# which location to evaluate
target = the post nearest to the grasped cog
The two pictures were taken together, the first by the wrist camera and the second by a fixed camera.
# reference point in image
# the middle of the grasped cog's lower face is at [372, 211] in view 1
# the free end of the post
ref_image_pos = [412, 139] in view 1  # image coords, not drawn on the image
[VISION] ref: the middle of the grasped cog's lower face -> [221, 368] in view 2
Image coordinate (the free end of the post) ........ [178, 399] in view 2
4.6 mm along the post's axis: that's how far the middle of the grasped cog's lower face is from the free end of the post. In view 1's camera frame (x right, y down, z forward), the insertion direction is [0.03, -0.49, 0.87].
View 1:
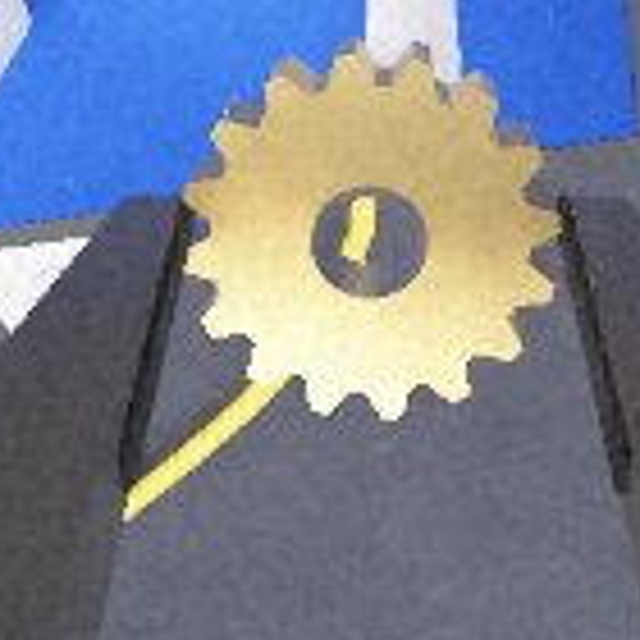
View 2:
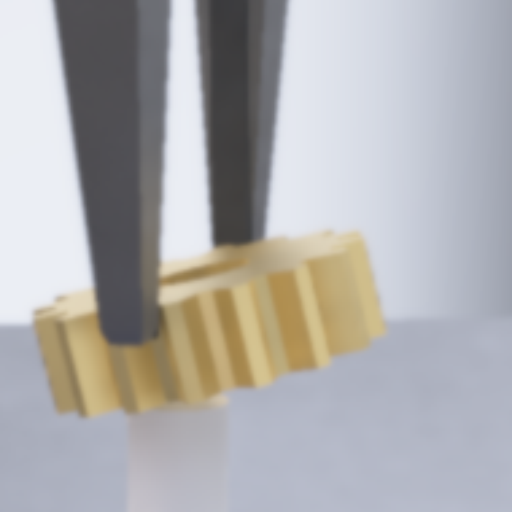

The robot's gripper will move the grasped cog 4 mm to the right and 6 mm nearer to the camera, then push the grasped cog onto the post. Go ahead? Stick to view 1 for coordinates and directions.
Not yet. Swing the grasped cog's tail end 14 deg further from the camera, pivoting on its leading end. Then make that move, and push it straight on.
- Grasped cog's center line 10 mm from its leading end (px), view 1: [369, 242]
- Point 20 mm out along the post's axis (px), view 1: [413, 247]
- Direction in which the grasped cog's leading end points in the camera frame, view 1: [0.04, -0.26, 0.97]
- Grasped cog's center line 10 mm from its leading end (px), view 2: [197, 274]
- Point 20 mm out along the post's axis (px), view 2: [178, 211]
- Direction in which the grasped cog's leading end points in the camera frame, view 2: [0.22, 0.94, 0.24]
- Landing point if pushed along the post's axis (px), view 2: [220, 411]
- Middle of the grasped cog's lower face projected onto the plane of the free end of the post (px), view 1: [373, 188]
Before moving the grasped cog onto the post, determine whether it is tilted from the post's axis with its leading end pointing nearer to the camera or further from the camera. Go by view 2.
Nearer
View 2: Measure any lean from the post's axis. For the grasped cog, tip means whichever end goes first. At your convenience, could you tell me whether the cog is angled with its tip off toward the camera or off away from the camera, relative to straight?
Toward
